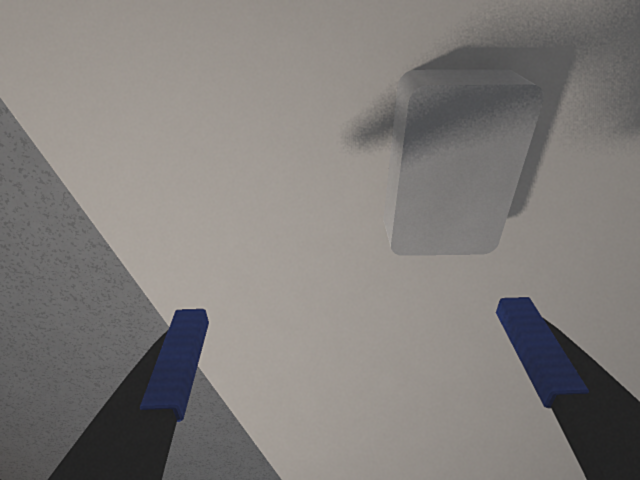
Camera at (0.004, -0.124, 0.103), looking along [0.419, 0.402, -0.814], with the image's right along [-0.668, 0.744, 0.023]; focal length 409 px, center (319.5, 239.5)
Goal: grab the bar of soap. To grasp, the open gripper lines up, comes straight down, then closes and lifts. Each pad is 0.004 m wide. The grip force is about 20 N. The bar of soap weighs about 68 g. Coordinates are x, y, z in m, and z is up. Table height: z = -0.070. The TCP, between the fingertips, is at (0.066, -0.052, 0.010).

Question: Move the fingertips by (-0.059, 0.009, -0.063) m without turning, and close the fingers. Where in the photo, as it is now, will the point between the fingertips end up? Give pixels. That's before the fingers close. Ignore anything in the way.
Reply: (460, 124)

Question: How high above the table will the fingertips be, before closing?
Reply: 0.017 m

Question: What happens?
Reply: It's held firmly, and lifts cleanly.

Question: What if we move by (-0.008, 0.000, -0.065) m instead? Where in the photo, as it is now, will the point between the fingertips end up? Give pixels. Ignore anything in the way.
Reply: (351, 194)

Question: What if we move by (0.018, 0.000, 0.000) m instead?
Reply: (314, 340)

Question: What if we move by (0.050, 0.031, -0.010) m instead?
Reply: (320, 391)

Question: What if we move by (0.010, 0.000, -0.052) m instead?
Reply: (326, 235)
